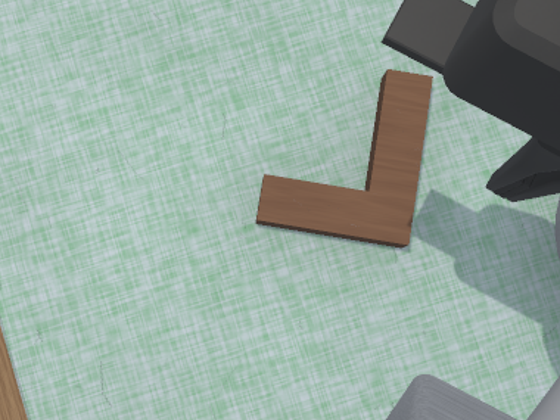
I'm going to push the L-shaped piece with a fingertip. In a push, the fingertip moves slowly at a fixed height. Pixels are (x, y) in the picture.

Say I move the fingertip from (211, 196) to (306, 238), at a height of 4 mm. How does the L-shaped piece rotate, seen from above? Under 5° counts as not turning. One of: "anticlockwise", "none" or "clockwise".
anticlockwise

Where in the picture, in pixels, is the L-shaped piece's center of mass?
(363, 177)
